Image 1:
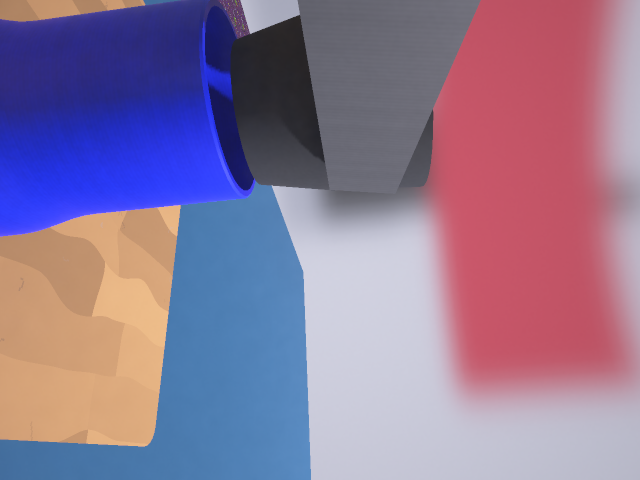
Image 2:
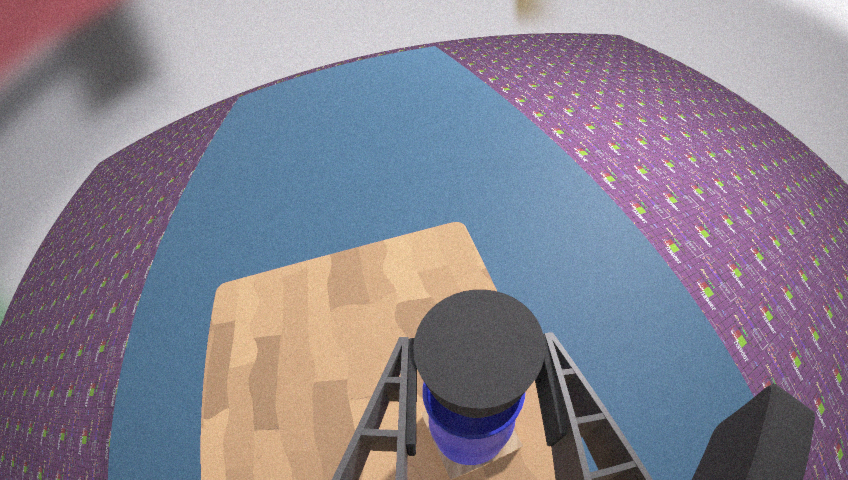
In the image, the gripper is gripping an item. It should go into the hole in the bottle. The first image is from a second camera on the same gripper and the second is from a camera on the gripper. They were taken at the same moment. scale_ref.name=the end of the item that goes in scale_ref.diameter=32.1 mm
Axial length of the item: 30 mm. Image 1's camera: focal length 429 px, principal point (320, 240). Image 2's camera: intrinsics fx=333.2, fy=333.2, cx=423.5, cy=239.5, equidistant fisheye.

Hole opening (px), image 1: (235, 103)
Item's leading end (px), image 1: (251, 115)
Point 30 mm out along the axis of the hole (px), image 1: (397, 84)
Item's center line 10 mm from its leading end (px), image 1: (304, 108)
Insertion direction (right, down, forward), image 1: [-0.99, 0.10, 0.07]
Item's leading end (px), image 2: (477, 380)
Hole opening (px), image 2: (474, 389)
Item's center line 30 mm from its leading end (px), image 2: (479, 344)
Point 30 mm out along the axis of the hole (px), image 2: (476, 354)
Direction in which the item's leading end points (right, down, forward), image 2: [0.12, 0.67, 0.73]
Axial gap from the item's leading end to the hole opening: 3 mm
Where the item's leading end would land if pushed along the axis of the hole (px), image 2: (477, 383)
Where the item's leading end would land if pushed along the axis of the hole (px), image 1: (237, 116)

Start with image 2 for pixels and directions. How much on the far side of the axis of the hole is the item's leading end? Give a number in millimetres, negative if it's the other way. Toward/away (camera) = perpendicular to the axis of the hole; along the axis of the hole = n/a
2

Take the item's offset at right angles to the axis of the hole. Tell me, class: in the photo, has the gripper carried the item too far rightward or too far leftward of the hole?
It has carried it too far rightward.

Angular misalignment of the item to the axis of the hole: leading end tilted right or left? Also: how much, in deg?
0 degrees

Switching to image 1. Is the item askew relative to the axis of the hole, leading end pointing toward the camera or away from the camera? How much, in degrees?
0 degrees
